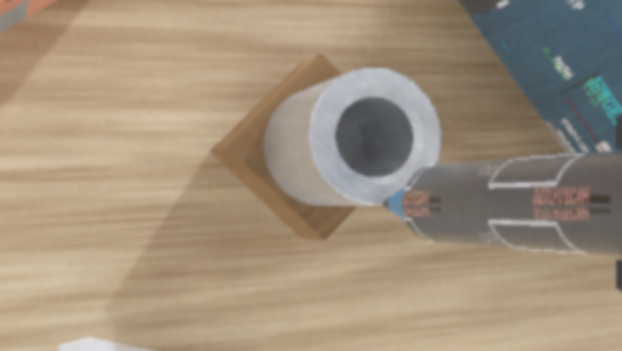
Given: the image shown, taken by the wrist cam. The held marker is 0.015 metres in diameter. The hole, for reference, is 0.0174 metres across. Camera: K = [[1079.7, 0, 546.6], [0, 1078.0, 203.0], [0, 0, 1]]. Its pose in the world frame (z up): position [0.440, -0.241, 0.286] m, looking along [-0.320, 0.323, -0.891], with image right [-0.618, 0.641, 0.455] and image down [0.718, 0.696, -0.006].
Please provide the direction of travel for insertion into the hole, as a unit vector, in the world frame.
[0.00, 0.00, -1.00]
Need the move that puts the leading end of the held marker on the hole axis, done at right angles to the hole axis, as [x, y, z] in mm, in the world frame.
[-9.4, -10.7, 0.0]
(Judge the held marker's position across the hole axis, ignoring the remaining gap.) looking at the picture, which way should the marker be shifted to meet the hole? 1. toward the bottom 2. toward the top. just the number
2
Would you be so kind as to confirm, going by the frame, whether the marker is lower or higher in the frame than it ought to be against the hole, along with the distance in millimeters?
Lower, 14.3 mm
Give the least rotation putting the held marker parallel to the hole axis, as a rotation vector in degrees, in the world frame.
[2, 2, 0]
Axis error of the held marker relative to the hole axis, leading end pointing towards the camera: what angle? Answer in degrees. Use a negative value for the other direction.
+3
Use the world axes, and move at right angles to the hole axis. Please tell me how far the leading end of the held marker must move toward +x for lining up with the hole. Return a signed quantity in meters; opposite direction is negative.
-0.0094
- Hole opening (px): [377, 136]
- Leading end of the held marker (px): [386, 203]
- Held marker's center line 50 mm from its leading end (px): [493, 203]
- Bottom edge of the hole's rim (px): [382, 177]
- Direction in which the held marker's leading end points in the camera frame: [-0.50, 0.00, 0.87]
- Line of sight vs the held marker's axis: 21°
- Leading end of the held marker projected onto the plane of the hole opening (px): [383, 203]
